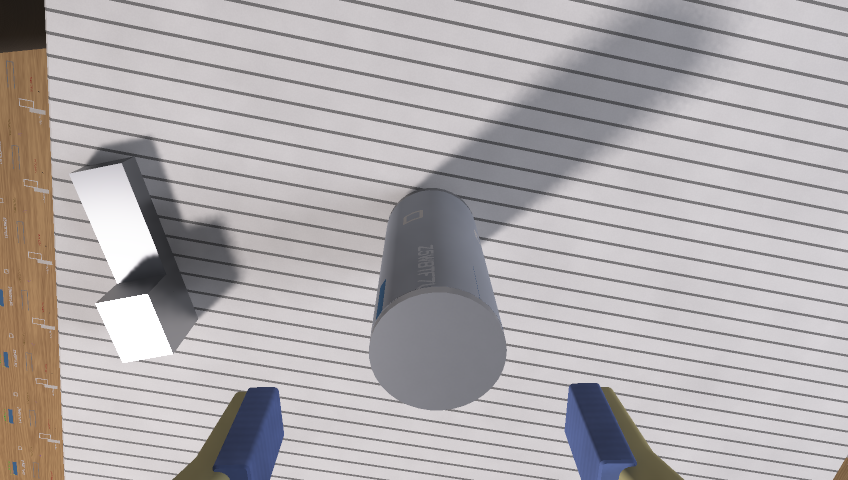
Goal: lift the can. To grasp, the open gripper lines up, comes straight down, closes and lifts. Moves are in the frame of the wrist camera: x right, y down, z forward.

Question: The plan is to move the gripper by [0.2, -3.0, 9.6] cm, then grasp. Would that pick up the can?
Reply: No.
